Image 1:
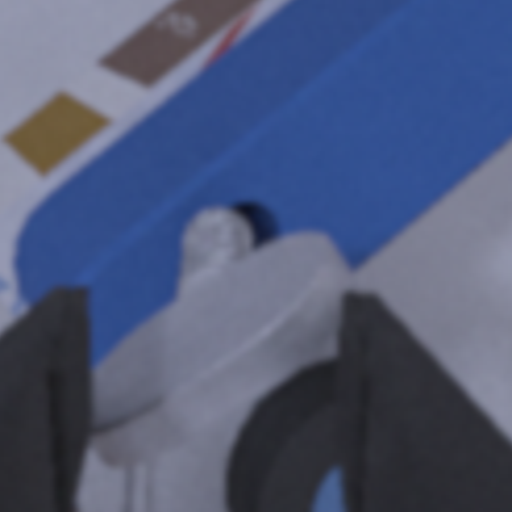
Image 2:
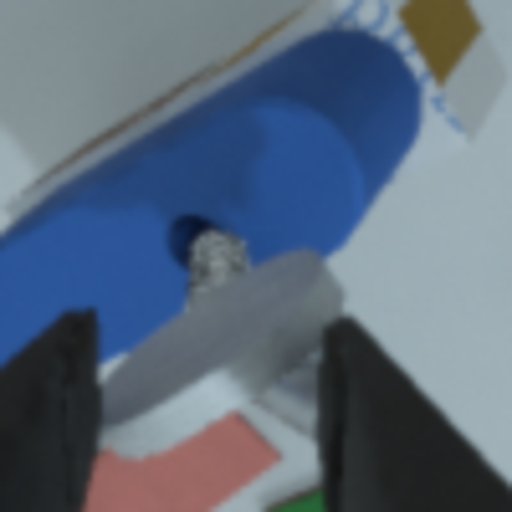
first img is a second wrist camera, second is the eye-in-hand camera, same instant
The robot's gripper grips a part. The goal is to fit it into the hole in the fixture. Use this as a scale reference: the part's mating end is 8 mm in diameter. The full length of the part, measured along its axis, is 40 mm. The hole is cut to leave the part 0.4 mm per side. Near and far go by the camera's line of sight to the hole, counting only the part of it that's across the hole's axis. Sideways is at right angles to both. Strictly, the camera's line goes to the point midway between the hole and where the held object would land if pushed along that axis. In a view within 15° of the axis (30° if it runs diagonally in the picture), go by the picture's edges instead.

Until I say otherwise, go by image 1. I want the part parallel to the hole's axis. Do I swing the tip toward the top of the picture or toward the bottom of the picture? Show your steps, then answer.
Tip at (218, 238)
30 mm back along its center line: (210, 350)
If it were straight, that would be at (319, 310)
The difference has a component of 33.5 px toward the bottom of the picture
At about 9.78 px/mm, that's 33.5 / 9.78 = 3.4 mm
Its back end leans asin(3.4 / 30) = 7° that way, so its tip points toward the top of the picture
So: down
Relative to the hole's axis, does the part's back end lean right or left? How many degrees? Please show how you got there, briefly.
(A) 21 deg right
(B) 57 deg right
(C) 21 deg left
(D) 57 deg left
Tip at (218, 238)
30 mm back along its center line: (210, 350)
If it were straight, that would be at (319, 310)
The difference has a component of 101.7 px left
At about 9.61 px/mm, that's 101.7 / 9.61 = 10.6 mm
Its back end leans asin(10.6 / 30) = 21° that way, so its tip points right
So: C
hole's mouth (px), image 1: (246, 237)
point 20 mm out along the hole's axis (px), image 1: (311, 281)
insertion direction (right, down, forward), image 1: [-0.36, -0.30, 0.88]
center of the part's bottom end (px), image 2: (220, 258)
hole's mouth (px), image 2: (196, 245)
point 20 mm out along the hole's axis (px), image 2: (132, 314)
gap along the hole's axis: 1.4 mm
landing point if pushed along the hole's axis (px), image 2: (224, 253)
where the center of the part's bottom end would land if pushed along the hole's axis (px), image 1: (214, 235)
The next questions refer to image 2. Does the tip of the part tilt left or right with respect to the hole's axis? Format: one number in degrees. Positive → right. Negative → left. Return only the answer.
-12
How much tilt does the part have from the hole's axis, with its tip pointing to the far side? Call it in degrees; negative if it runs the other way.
18
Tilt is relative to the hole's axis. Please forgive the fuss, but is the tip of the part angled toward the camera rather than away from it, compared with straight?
No
